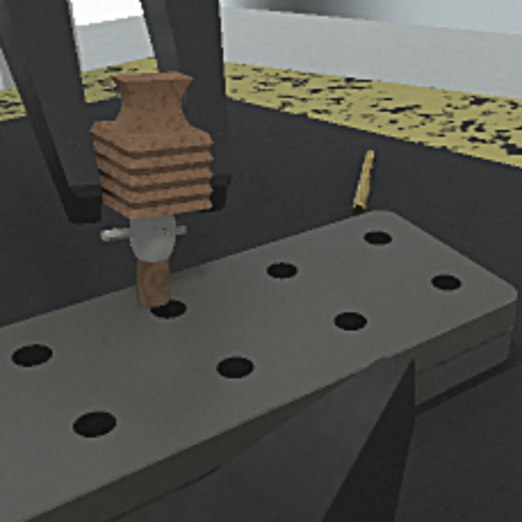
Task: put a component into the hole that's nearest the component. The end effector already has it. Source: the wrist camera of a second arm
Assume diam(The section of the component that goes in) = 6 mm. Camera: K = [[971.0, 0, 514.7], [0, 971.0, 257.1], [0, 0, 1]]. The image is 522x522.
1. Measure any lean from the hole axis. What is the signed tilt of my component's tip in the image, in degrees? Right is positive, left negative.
-3°
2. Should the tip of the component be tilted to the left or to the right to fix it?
The tip should be tilted to the right.
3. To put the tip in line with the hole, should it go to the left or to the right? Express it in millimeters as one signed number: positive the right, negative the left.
3
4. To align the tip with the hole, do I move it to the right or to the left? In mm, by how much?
Right, 3 mm
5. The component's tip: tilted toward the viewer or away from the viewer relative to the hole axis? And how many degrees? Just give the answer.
Toward, 9°
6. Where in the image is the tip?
(153, 300)
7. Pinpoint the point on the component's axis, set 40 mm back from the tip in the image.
(151, 101)
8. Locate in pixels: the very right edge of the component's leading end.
(169, 300)
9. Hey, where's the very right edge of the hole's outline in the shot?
(186, 307)
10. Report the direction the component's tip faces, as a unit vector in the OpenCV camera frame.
[-0.12, 0.93, 0.35]
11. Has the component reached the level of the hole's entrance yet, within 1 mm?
Yes
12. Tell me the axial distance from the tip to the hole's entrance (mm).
1 mm
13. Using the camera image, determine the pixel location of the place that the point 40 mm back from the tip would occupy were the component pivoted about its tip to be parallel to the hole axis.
(141, 112)
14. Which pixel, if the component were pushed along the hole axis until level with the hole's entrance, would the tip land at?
(153, 303)
